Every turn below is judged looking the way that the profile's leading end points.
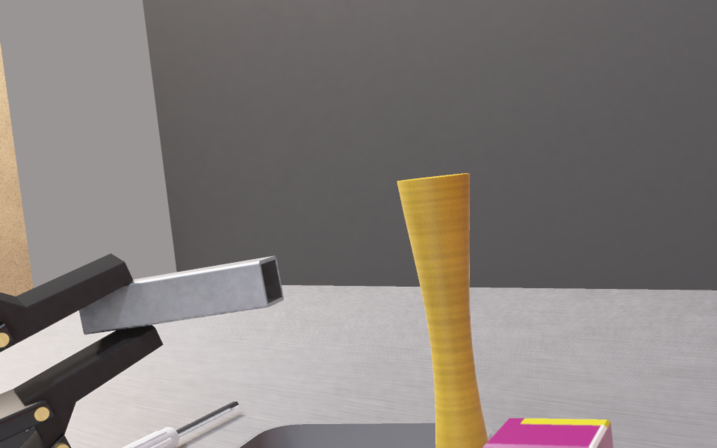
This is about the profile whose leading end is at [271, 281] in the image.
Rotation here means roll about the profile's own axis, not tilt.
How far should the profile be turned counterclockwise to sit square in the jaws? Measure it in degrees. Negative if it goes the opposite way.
-22
